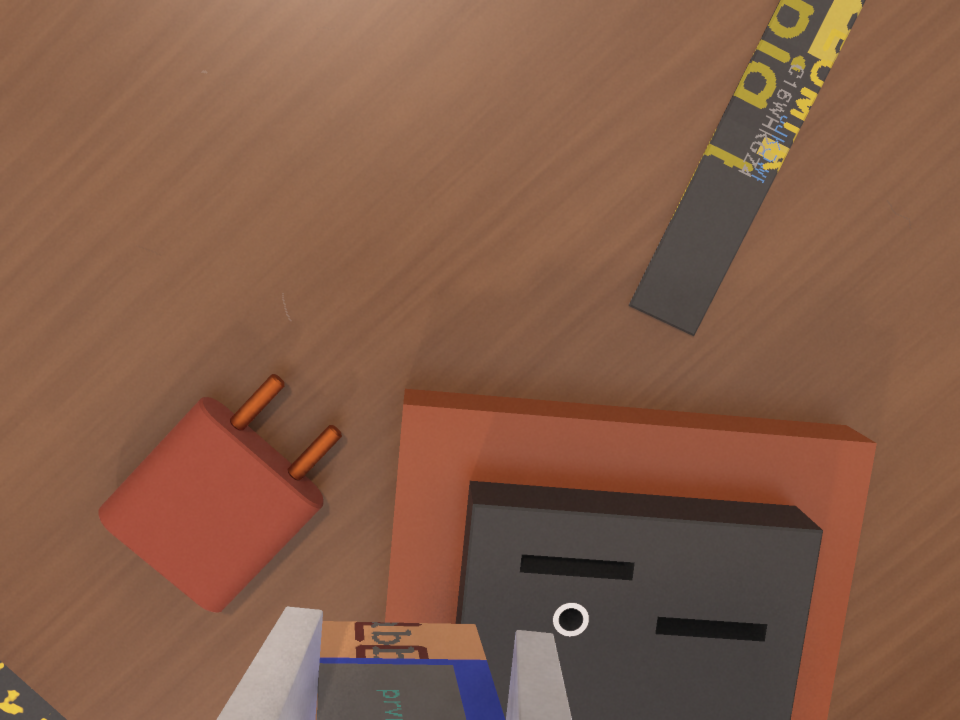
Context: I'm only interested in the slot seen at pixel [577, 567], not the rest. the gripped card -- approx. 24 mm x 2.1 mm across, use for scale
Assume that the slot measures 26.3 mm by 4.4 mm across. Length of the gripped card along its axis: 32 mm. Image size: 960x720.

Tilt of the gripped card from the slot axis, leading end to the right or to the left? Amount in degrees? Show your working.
Leading end at (397, 628)
20 mm back along its center line: (408, 698)
If it were straight, that would be at (393, 697)
The difference has a component of 14.1 px to the right
At about 7.47 px/mm, that's 14.1 / 7.47 = 1.9 mm
Its back end leans asin(1.9 / 20) = 5° that way, so its leading end points to the left
Answer: 5° left

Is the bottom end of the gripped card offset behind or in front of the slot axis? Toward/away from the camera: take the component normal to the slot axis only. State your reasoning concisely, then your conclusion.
Leading end at (397, 628), slot at (577, 567)
Gap along the axis ≈ 68.8 mm
Pushed straight in, it lands at (407, 486)
Its miss has a component of 111.2 px toward the viewer
Scale that way ≈ 4.17 px/mm
Offset = 111.2 / 4.17 = 26.7 mm
Answer: in front

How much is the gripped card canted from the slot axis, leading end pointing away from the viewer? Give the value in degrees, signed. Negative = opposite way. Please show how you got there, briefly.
Leading end at (397, 628)
20 mm back along its center line: (408, 698)
If it were straight, that would be at (393, 697)
The difference has a component of 4.6 px away from the viewer
At about 6.84 px/mm, that's 4.6 / 6.84 = 0.7 mm
Its back end leans asin(0.7 / 20) = 2° that way, so its leading end points toward the viewer
Answer: -2

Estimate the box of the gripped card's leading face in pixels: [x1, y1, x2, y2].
[318, 620, 475, 636]

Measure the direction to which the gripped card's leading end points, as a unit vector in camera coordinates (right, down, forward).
[-0.14, -0.20, 0.97]
